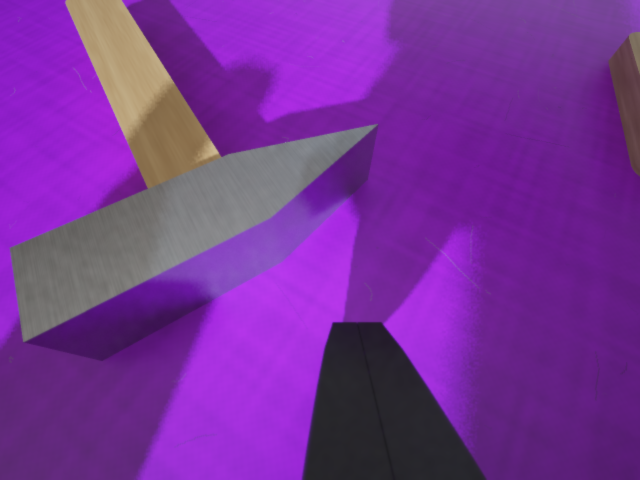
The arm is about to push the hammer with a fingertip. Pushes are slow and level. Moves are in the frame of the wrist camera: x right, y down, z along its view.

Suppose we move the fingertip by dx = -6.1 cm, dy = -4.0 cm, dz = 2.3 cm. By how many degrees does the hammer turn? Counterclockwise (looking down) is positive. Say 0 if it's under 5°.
0

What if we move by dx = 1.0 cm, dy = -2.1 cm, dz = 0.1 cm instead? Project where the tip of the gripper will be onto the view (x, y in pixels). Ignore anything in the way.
[389, 272]
